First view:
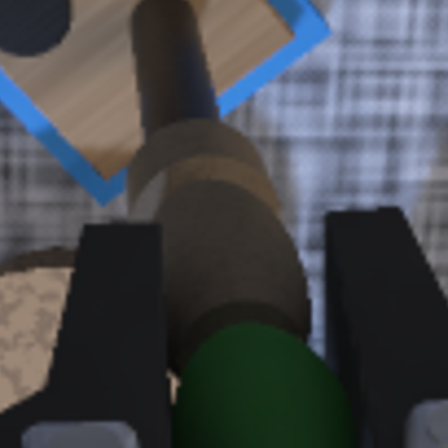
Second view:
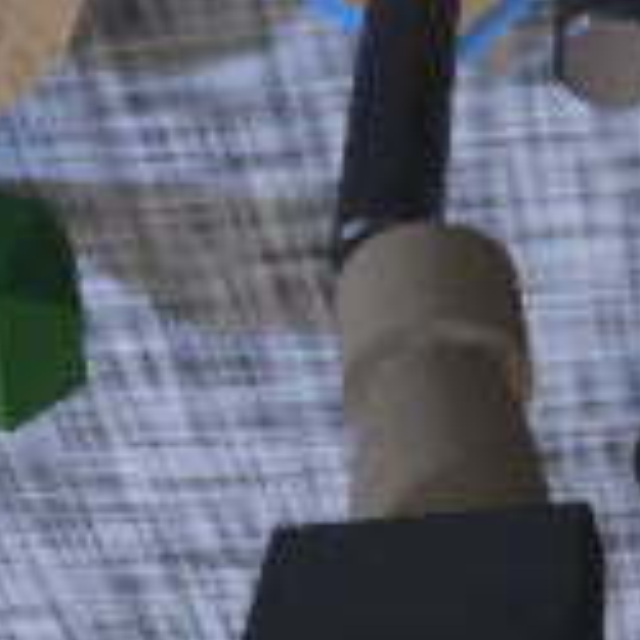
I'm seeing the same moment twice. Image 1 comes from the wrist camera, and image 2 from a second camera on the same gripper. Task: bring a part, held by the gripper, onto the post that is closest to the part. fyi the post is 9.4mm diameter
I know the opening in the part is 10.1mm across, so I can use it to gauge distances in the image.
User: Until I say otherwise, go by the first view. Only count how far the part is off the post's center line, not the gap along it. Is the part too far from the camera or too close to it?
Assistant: Too close to the camera, by 3.9 mm.
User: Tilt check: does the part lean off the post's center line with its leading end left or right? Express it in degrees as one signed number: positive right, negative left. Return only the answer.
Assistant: -2
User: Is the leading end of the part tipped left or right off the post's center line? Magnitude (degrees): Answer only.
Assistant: left, 2°
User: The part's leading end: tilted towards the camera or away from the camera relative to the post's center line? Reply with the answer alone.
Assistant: away
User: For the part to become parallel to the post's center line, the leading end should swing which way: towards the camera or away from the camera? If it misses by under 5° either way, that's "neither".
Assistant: towards
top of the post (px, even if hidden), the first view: [195, 202]
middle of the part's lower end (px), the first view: [196, 186]
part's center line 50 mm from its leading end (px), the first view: [260, 427]
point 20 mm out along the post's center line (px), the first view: [213, 300]
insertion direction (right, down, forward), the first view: [-0.04, -0.30, 0.95]
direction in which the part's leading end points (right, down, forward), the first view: [-0.04, -0.20, 0.98]
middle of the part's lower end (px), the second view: [428, 288]
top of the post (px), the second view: [384, 265]
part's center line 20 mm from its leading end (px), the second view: [446, 475]
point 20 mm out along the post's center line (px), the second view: [367, 447]
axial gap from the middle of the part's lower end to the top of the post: 3.8 mm
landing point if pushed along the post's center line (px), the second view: [430, 256]
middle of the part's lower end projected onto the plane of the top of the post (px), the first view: [193, 169]
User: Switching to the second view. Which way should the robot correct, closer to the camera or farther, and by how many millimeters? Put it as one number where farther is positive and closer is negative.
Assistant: +1.4 mm
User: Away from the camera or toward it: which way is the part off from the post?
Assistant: toward
